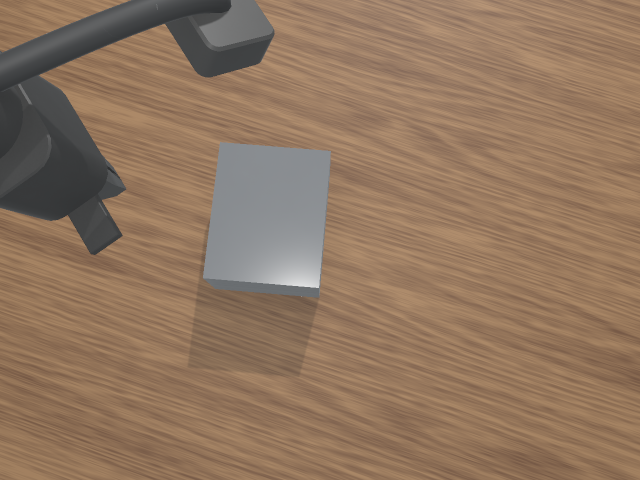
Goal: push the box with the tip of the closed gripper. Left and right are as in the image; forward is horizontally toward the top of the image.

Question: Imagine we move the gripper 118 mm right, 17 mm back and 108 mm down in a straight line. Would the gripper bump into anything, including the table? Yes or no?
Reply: No
